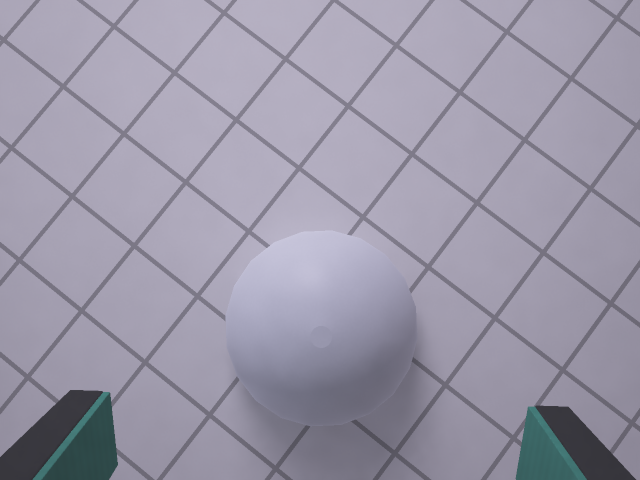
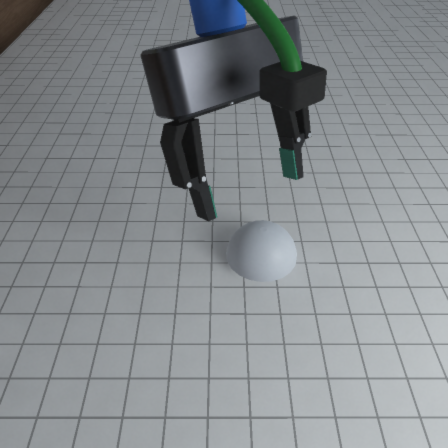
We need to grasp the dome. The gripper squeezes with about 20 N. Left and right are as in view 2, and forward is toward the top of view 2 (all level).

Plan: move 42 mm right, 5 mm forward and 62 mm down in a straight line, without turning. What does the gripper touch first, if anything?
The dome
